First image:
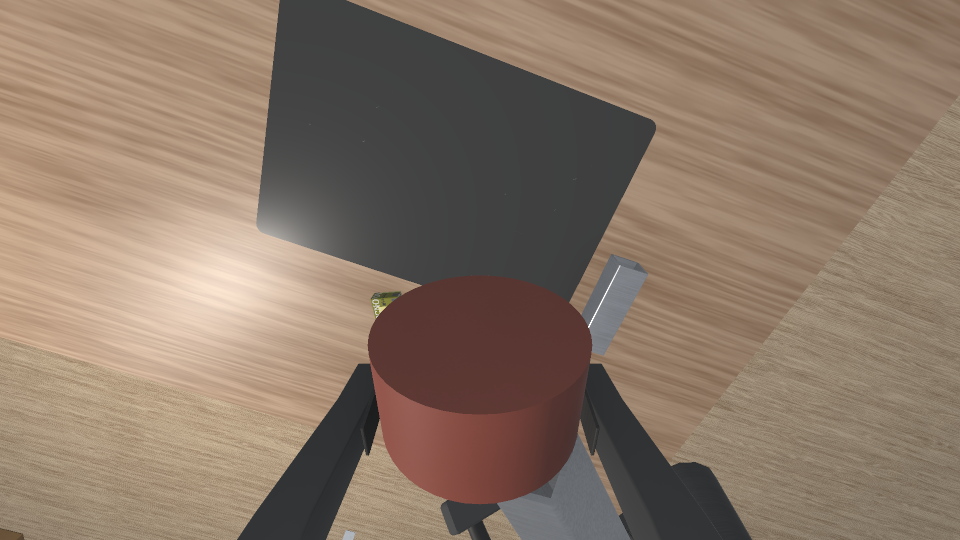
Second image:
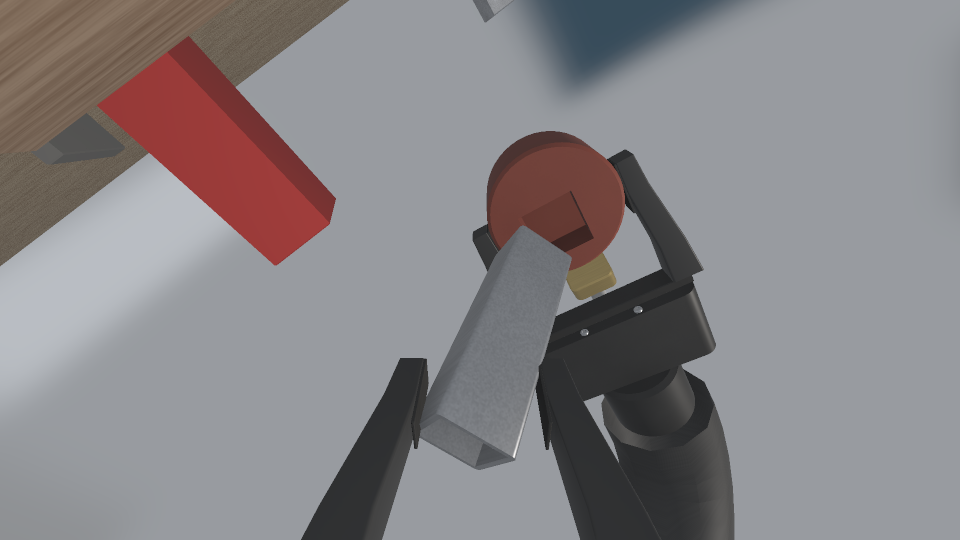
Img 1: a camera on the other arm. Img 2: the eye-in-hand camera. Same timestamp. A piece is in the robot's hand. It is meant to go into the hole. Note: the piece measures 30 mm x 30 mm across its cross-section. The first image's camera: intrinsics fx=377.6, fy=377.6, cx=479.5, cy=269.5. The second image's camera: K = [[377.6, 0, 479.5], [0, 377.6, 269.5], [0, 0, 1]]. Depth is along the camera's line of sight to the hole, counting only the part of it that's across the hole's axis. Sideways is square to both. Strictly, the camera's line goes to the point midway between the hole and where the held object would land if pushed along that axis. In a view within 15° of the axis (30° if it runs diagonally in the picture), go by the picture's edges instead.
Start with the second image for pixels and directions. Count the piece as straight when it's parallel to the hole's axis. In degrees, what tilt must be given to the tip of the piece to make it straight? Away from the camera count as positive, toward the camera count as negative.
+9°
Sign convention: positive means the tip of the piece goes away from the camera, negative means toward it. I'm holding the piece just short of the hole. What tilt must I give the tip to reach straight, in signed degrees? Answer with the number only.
9
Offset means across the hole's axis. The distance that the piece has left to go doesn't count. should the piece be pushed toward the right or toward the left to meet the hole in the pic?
toward the right
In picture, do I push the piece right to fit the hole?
Yes
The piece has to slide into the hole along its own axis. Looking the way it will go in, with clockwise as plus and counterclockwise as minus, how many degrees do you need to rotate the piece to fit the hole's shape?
+29°
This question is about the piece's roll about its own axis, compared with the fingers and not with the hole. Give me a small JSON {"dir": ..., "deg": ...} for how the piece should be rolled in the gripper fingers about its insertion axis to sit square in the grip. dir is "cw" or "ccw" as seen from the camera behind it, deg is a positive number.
{"dir": "ccw", "deg": 27}
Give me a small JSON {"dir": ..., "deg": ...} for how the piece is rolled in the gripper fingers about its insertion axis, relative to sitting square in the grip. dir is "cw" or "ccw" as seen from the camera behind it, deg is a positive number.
{"dir": "cw", "deg": 27}
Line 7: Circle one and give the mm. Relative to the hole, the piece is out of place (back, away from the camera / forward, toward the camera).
Back, away from the camera, 3.2 mm
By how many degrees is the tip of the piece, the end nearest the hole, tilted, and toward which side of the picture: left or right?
24° to the right
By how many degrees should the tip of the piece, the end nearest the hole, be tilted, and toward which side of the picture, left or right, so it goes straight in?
24° to the left
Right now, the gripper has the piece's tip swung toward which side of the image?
Right
